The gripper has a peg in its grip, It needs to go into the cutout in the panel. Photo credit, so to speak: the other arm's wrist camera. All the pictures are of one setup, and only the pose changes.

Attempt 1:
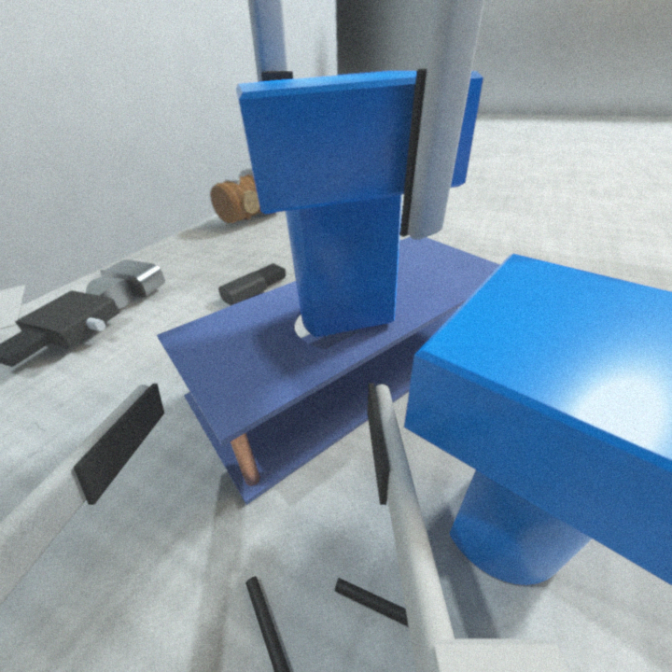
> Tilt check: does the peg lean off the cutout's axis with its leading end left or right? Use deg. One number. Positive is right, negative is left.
2

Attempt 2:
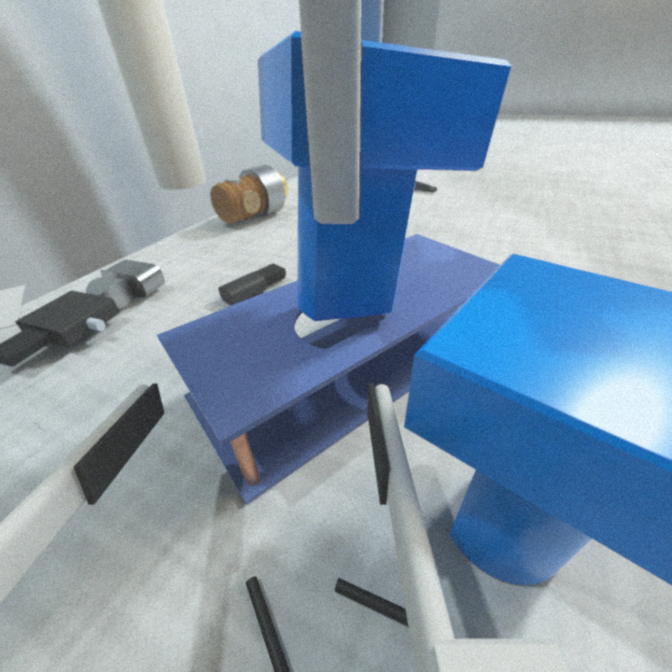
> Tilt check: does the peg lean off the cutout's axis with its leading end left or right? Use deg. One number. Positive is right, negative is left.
-6

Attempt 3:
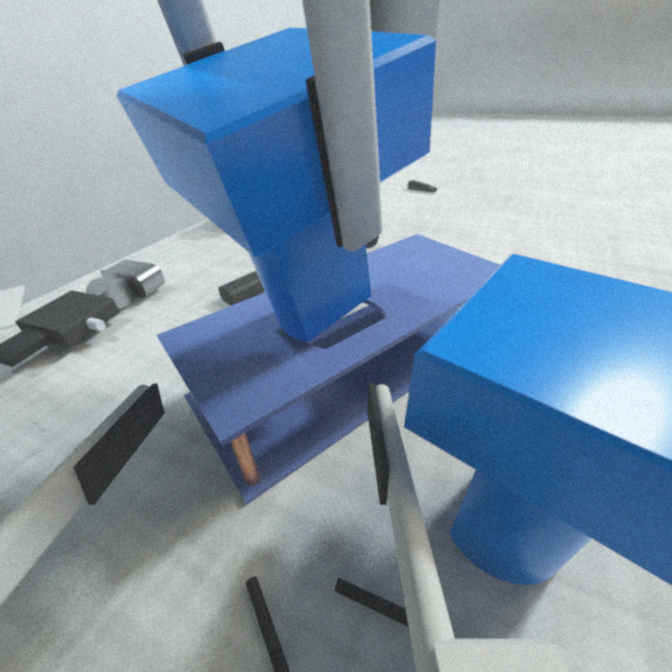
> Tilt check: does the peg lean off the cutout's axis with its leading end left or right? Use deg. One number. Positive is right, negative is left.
8

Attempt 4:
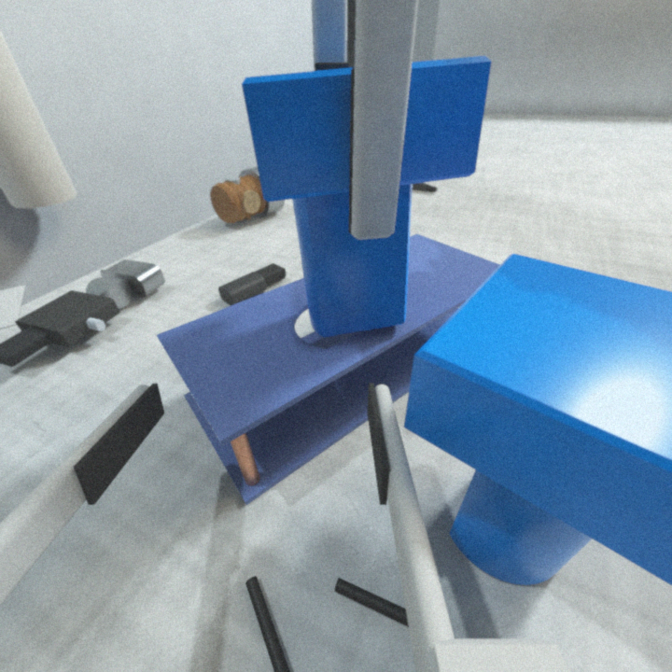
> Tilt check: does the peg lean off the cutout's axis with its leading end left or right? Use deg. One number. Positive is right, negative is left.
3

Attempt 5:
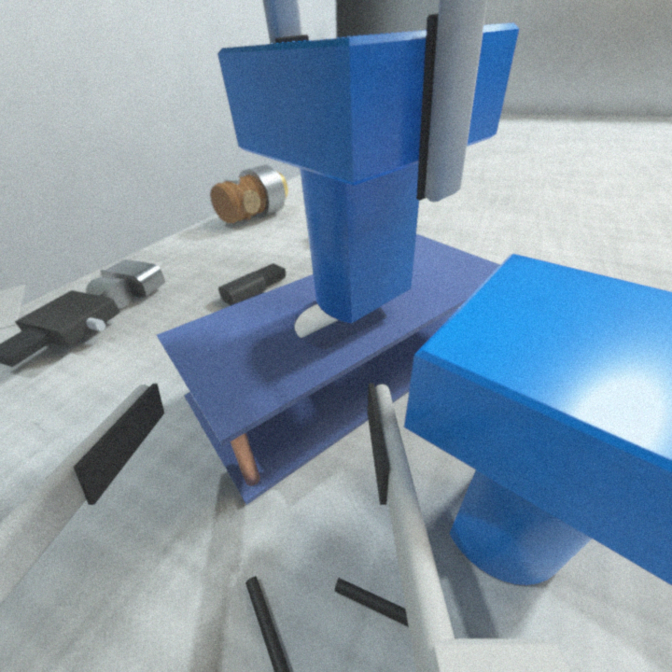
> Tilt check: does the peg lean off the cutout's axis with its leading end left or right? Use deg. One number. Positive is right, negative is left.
2

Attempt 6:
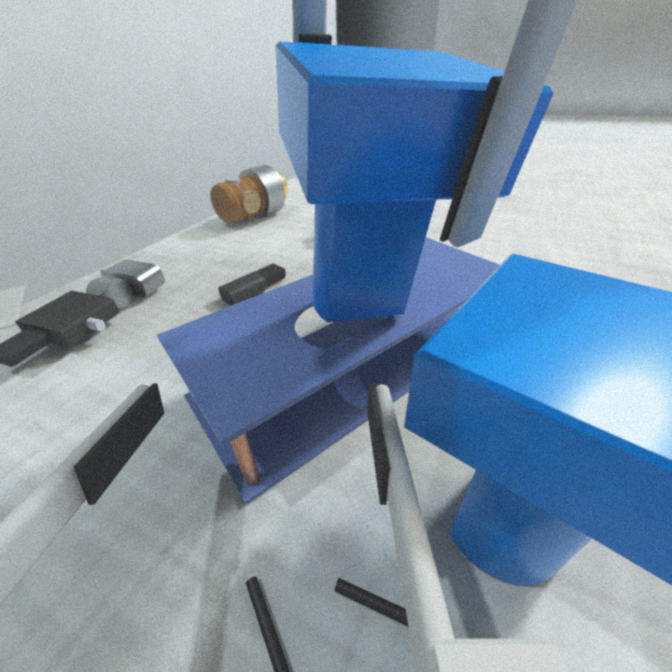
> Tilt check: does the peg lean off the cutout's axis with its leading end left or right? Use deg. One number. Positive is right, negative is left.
-6

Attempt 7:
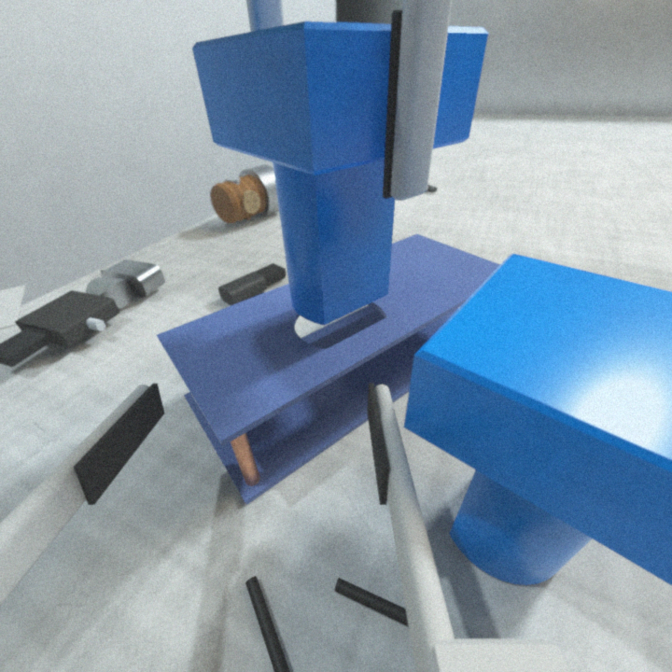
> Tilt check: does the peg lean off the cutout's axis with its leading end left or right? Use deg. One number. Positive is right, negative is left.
0
